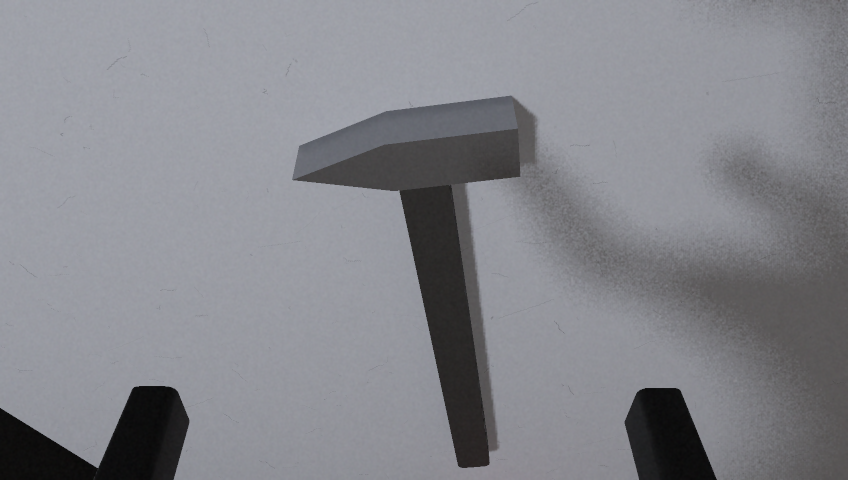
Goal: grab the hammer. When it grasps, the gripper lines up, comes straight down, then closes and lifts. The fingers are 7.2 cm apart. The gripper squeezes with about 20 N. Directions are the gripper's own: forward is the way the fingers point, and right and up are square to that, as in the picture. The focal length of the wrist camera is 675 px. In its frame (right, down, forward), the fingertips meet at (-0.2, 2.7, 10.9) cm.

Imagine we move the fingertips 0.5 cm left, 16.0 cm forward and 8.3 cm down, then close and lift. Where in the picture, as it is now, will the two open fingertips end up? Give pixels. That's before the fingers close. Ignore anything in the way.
(312, 182) and (485, 184)

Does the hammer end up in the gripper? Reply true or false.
true

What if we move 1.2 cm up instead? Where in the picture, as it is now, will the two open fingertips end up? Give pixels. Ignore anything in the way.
(165, 361) and (648, 363)

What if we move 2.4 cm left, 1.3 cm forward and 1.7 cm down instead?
(96, 395) and (472, 396)
